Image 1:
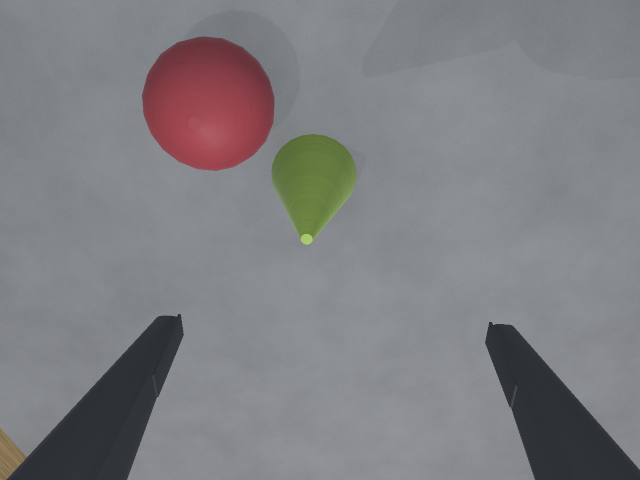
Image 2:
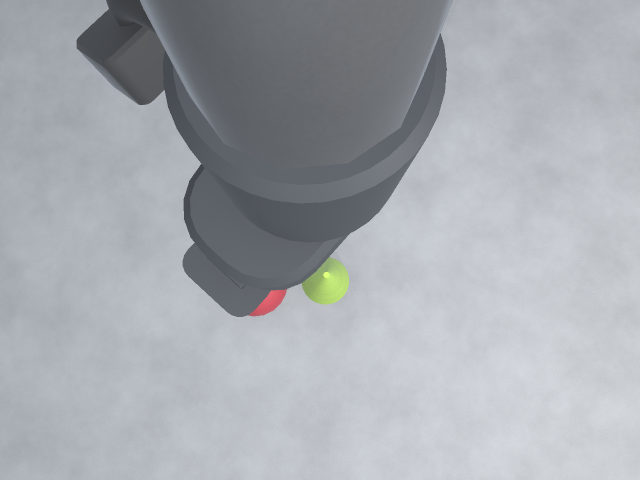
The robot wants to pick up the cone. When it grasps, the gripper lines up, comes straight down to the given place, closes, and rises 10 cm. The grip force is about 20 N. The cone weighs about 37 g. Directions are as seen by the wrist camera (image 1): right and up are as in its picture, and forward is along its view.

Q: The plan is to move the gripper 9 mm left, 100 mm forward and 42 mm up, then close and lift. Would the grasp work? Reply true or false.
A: false

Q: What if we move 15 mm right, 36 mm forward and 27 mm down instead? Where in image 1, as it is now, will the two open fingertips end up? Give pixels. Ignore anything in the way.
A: (259, 391) and (497, 398)

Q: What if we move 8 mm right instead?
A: (215, 324) and (520, 332)

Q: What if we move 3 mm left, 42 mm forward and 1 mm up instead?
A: (206, 299) and (435, 305)

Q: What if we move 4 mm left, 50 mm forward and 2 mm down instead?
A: (210, 305) and (428, 310)
